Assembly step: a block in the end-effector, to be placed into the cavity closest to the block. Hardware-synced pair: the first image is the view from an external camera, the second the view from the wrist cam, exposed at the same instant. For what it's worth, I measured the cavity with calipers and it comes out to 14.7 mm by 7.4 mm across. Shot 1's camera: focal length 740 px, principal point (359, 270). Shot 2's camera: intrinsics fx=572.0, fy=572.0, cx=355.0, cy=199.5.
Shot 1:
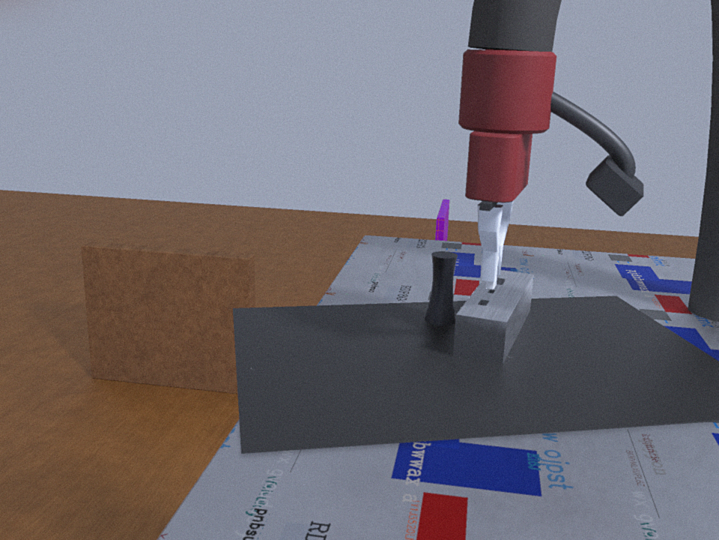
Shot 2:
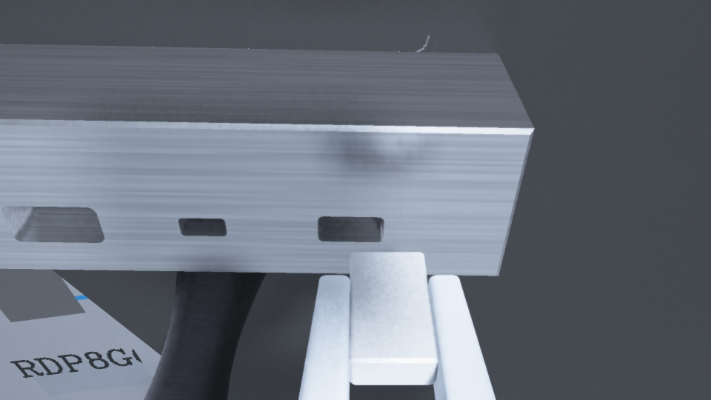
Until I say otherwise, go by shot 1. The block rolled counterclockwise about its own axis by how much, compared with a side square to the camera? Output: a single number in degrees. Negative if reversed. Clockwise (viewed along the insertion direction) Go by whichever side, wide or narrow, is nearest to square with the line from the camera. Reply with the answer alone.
-9
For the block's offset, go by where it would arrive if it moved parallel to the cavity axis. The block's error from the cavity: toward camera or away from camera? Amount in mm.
Toward camera, 8.0 mm.
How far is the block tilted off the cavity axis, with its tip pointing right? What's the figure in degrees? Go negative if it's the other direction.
0
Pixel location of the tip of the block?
(490, 286)
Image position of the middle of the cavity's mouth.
(483, 302)
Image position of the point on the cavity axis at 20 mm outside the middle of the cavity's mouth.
(485, 279)
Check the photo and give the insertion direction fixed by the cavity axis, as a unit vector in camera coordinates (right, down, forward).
[-0.03, 0.96, 0.29]
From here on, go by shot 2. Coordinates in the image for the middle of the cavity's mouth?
(350, 229)
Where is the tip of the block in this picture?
(386, 263)
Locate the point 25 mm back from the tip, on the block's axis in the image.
(393, 373)
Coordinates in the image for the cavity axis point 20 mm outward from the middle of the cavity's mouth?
(350, 296)
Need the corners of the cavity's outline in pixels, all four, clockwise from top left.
(317, 216), (384, 217), (382, 242), (318, 241)
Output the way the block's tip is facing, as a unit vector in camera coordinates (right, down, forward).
[0.00, -0.61, 0.79]
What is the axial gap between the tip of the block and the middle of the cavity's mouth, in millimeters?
17.1 mm
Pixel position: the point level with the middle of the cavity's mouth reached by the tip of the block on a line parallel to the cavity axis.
(383, 208)
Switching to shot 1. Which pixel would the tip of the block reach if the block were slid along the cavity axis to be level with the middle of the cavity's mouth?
(489, 306)
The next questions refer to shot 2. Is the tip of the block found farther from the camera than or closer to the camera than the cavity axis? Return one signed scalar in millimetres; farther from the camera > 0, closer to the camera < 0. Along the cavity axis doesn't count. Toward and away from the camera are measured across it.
-5.9
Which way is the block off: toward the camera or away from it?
Toward the camera, 5.9 mm.
